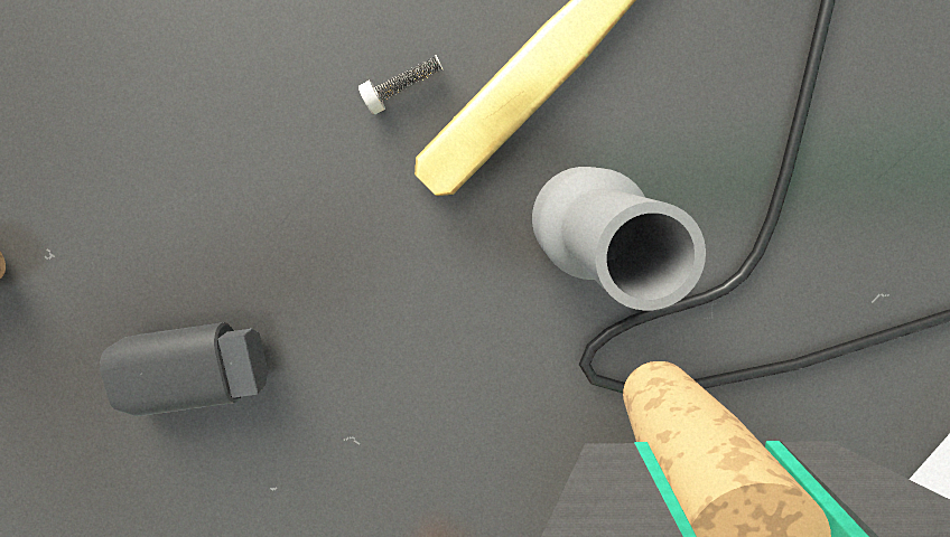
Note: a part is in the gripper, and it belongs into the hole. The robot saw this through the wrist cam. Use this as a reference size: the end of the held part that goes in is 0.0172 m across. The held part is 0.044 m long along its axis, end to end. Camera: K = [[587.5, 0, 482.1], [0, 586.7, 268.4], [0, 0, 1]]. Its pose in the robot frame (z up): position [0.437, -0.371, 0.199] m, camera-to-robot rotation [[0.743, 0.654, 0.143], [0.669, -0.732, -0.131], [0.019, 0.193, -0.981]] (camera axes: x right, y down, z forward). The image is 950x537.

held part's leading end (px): [656, 392]
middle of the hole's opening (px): [650, 256]
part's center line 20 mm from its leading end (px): [691, 446]
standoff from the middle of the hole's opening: 7.4 mm
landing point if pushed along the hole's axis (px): [645, 378]
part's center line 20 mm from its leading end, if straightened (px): [694, 441]
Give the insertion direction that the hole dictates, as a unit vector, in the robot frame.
[0.00, 0.00, -1.00]
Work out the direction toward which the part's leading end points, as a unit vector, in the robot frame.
[-0.02, 0.05, -1.00]
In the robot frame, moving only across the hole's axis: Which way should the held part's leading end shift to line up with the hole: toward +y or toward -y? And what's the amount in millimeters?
18.9 mm +y
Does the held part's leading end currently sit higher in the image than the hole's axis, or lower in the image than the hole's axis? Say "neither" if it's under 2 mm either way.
lower
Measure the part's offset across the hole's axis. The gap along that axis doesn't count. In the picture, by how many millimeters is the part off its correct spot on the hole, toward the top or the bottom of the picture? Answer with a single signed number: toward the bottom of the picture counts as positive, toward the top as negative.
+25.8 mm
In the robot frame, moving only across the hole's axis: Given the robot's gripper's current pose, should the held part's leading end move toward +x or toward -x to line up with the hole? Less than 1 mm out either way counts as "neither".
-x
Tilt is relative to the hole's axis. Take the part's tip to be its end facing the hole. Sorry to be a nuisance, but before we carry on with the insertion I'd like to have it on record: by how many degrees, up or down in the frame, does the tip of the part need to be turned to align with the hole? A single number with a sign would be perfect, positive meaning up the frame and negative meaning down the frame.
-3°
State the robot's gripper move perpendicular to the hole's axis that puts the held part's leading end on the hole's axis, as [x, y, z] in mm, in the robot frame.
[-17.6, 18.9, 0.0]
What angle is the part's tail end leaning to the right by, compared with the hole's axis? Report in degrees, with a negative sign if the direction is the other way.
-1
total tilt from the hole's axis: 3°
